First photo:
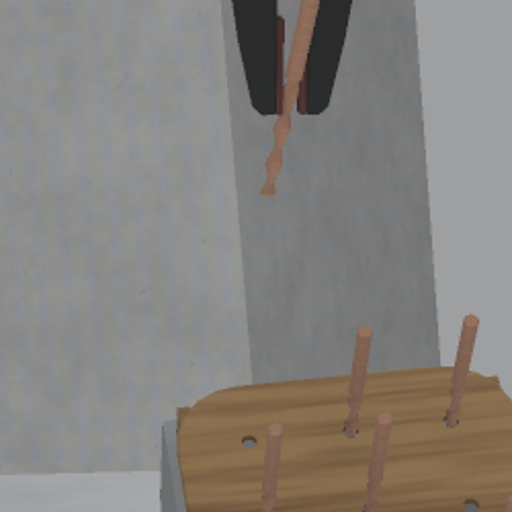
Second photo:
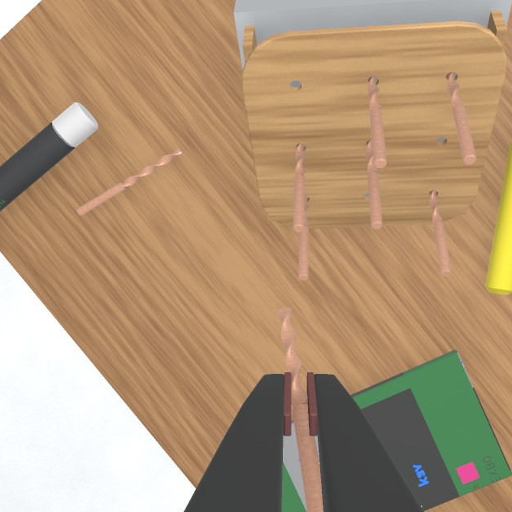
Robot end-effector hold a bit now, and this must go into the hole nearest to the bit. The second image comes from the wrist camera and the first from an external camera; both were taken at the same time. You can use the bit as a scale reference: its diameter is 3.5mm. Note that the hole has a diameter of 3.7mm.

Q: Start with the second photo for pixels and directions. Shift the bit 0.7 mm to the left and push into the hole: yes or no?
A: No. That move goes the wrong way. Swing the bit's rear end 8° to the left and 12° further from the camera, pivoting on its leading end. Move the bit 0.7 mm to the right. Then push it straight in.
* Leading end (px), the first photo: x=267, y=193
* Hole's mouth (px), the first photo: x=249, y=441
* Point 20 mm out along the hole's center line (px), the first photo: x=253, y=391
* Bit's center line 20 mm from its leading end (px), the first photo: x=285, y=114
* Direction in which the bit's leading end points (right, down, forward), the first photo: [-0.13, 0.70, 0.71]
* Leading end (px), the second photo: x=284, y=310
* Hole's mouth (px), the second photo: x=295, y=85
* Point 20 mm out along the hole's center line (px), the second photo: x=294, y=125
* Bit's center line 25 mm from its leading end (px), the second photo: x=298, y=393
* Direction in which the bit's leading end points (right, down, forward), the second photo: [-0.12, -0.67, 0.73]
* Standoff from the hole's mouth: 88.7 mm
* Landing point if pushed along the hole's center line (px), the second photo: x=293, y=85
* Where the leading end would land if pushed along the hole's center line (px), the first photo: x=246, y=440
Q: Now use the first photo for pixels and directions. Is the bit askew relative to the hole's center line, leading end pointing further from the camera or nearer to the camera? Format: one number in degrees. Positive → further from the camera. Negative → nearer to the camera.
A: -13
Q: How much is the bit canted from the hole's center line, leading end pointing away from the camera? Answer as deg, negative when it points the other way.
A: -13
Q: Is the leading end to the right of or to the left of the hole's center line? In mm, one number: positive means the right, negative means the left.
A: -0.7
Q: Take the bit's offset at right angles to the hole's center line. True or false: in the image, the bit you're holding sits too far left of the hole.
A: True
